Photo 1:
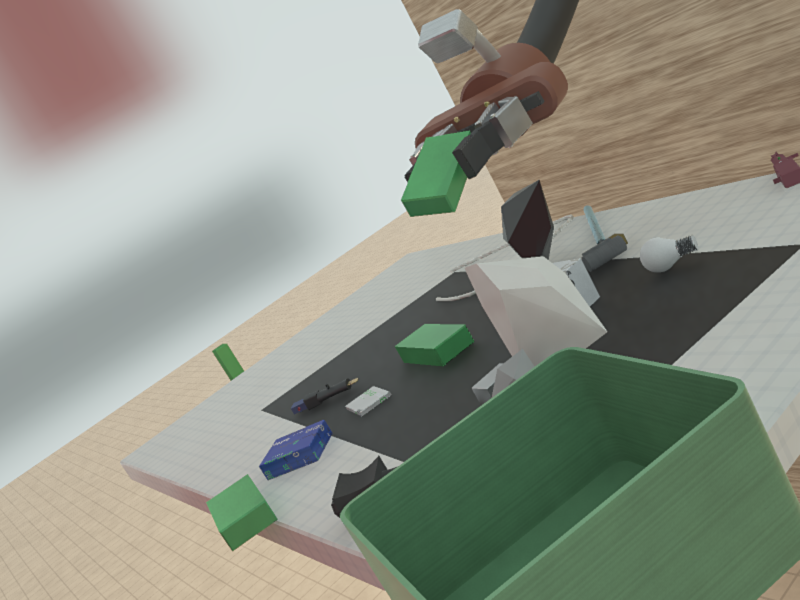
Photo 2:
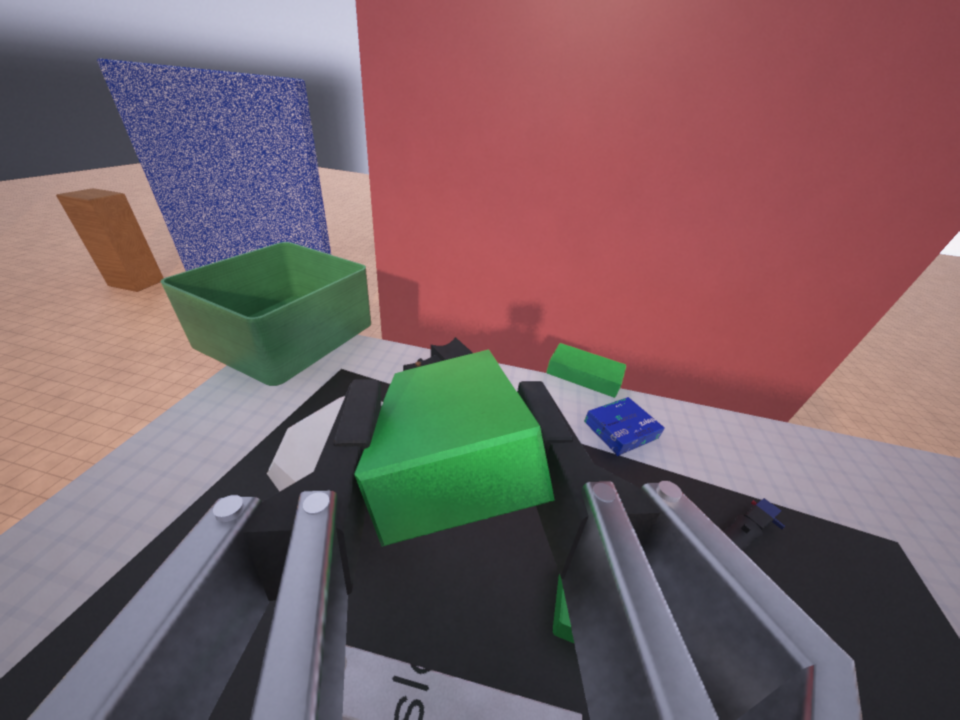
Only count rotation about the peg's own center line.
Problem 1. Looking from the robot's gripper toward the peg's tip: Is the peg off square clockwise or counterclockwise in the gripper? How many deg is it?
Counterclockwise, 16°

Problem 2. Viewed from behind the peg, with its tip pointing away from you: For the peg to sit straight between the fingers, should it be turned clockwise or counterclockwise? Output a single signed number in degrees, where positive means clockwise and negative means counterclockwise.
16

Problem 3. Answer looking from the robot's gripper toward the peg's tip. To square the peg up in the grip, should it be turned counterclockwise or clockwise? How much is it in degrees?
Clockwise, 16°
